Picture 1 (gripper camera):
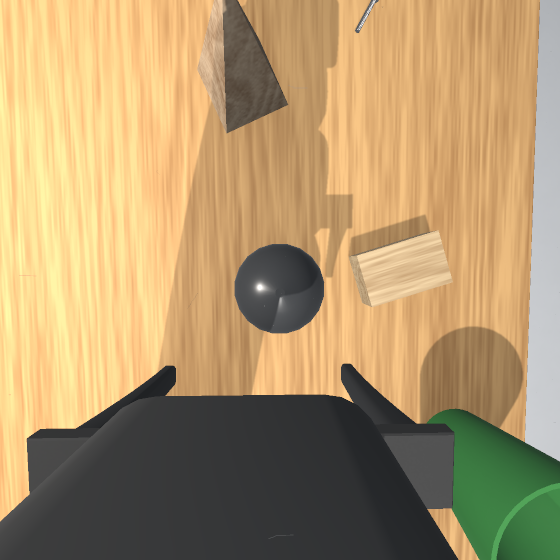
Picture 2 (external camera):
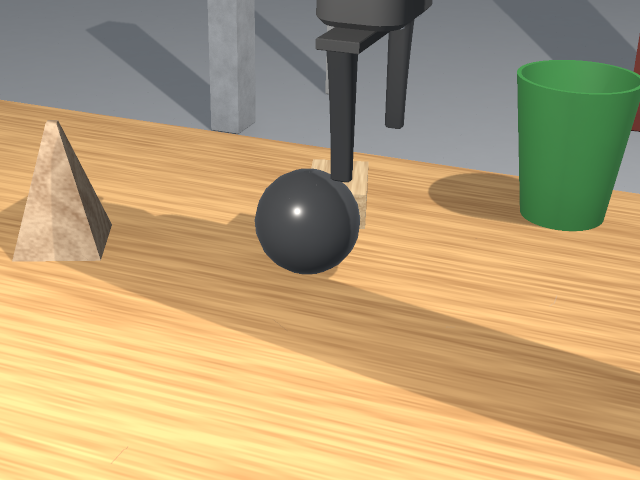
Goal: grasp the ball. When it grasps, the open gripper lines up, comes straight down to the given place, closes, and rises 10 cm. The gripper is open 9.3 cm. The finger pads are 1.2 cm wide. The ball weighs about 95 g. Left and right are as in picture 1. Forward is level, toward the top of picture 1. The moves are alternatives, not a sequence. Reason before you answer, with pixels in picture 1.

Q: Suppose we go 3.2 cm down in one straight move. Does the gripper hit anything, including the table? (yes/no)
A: Path of the gripper's tip: (258, 373) to (261, 356)
Height above the table: 9.1 cm to 6.0 cm
Nothing is in the way.
Answer: no

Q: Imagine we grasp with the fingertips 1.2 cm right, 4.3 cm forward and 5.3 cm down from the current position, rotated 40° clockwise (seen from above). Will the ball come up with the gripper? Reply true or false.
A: Open fingertips: (230, 248) and (327, 328)
Their height above the table: 3.8 cm
Way in: clear.
The fingers overlap it by 2.9 cm from their tips.
Width at the pads: 6.5 cm
Once gripped, the pads press on it about 10° from head-on.
Weight: about 95 g
Center of mass: (279, 288), 0.1 cm horizontally from the middle of where it's gripped
The pads can hold that.
Answer: true

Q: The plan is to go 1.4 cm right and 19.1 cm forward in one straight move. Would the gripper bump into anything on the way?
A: Path of the gripper's tip: (258, 373) to (284, 21)
Height above the table: 9.1 cm to 9.1 cm
Nothing is in the way.
Answer: No.
